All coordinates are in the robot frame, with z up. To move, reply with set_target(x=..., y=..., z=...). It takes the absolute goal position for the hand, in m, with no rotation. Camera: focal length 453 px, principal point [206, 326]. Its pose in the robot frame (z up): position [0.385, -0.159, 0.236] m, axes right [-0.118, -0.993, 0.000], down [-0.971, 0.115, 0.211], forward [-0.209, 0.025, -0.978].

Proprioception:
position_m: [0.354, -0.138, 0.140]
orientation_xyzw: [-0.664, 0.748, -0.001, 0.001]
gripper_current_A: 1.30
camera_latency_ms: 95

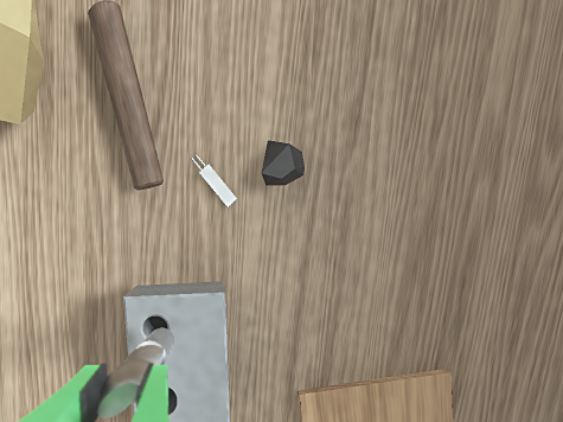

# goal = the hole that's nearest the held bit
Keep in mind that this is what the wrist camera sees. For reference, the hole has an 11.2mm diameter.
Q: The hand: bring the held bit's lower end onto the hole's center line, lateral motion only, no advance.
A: set_target(x=0.355, y=-0.133, z=0.140)
